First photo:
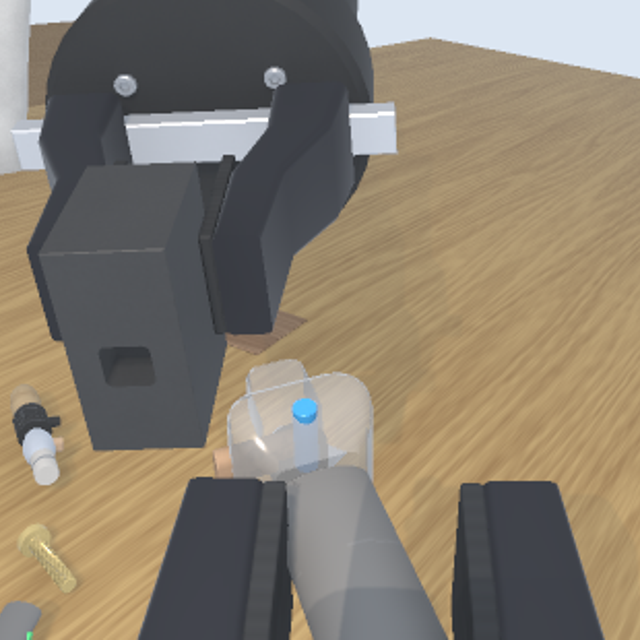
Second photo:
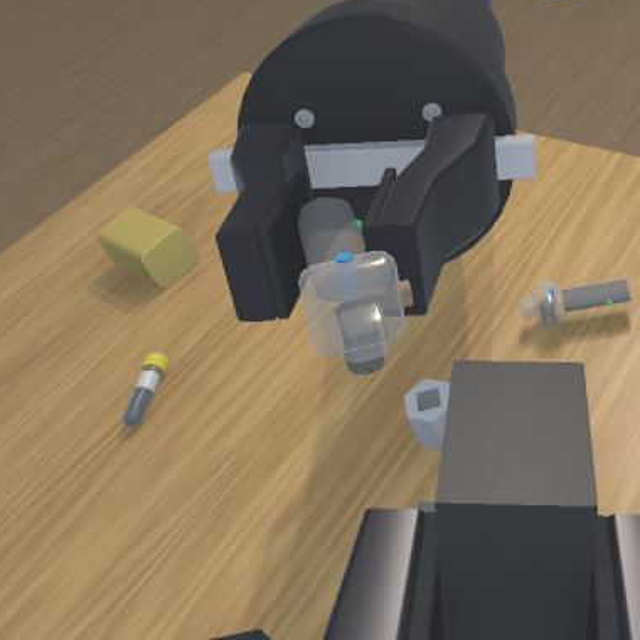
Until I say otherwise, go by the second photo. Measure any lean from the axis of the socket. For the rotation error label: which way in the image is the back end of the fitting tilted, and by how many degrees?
Left, 21°

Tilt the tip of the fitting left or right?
Left

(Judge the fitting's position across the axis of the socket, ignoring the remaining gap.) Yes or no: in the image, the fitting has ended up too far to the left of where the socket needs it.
Yes

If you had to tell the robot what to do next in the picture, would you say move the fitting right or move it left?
I'd say move it right.

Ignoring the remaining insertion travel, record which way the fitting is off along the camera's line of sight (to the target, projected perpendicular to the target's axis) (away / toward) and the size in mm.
Toward, 7 mm

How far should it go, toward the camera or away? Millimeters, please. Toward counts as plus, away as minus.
-7 mm

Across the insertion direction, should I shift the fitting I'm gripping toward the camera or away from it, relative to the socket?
I should shift it away from the camera.

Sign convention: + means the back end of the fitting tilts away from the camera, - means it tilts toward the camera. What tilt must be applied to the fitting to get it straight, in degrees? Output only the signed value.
-4

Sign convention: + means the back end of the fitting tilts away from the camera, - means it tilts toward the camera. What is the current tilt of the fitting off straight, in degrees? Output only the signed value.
+4
